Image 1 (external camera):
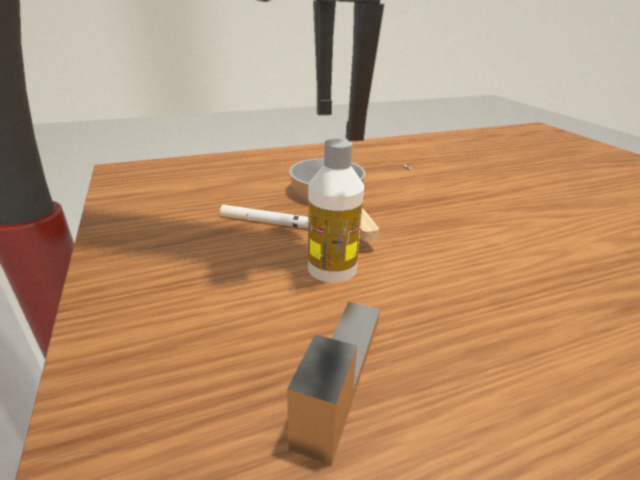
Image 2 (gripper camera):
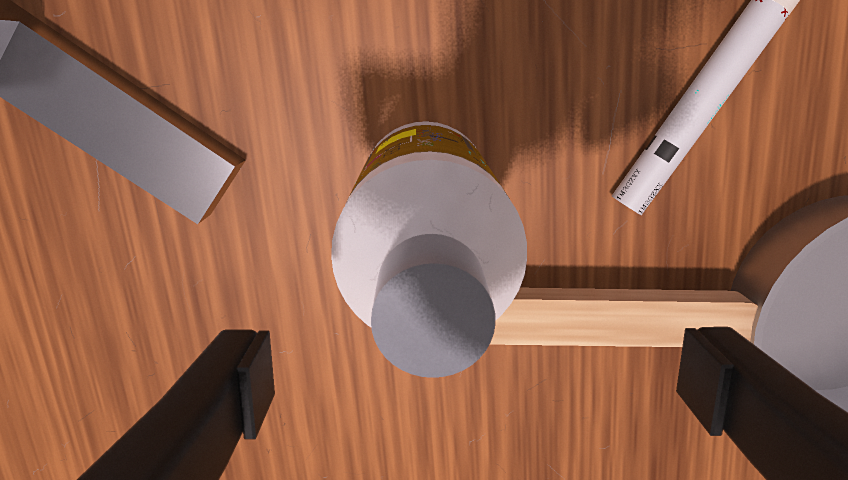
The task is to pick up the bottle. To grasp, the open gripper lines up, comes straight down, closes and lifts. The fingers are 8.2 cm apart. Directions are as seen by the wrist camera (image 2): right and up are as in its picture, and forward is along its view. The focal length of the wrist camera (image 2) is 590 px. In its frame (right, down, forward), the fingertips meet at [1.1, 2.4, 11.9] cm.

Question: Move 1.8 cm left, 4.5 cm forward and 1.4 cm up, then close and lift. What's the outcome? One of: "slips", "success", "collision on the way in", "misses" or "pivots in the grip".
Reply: success
